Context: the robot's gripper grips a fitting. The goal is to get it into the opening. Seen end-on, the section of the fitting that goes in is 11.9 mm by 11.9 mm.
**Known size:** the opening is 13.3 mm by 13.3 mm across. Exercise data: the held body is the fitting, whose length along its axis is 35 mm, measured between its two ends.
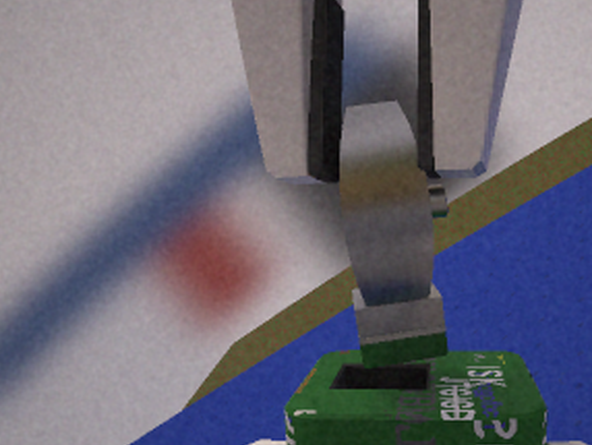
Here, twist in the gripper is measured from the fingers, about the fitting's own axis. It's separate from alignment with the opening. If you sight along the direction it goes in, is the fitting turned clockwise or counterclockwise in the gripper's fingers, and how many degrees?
Counterclockwise, 18 degrees
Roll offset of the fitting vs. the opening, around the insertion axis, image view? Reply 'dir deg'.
ccw 9
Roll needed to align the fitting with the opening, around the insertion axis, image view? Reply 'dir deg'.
cw 9
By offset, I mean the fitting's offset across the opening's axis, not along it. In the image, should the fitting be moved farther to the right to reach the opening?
No
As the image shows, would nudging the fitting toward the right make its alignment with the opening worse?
Yes
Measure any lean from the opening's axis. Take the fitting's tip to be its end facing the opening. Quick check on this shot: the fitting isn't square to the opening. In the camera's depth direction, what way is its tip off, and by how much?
Away from the camera, 6°
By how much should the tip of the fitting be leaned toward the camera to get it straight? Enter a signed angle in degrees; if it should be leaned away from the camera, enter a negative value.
6°
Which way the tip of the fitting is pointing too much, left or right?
It points too much to the right.
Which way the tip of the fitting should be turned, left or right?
It should be turned to the left.
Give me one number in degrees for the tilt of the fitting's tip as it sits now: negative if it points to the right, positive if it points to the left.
-7°
